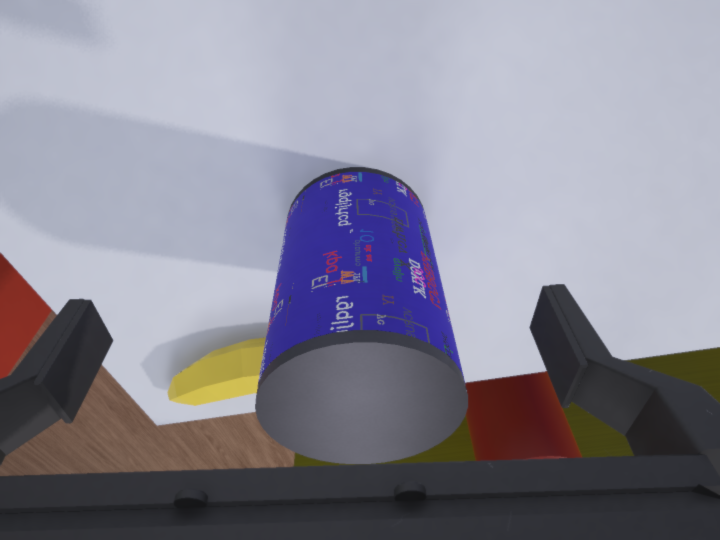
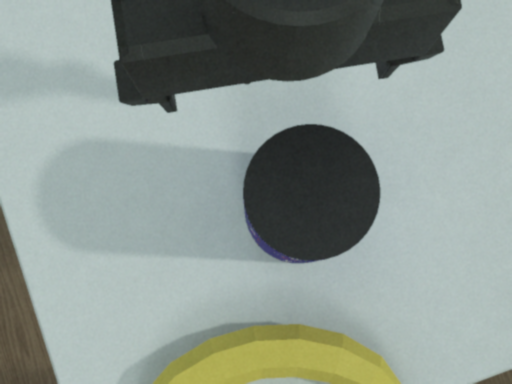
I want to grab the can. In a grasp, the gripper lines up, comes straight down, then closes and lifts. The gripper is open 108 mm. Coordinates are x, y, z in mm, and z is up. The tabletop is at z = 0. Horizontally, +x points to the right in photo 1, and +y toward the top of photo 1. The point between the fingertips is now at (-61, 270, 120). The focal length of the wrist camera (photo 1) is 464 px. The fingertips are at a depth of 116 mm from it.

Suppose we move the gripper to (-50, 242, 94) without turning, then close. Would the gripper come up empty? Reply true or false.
true

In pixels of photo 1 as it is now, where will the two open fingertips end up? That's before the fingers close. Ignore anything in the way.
(199, 322) and (524, 312)

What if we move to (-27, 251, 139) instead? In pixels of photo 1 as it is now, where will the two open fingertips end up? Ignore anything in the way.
(238, 426) and (674, 413)

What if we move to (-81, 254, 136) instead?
(18, 414) and (457, 400)

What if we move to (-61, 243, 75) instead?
(179, 280) and (478, 271)

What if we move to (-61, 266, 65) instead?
(171, 212) and (482, 203)

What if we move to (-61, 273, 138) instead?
(65, 370) and (564, 355)

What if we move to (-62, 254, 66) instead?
(176, 242) and (475, 233)
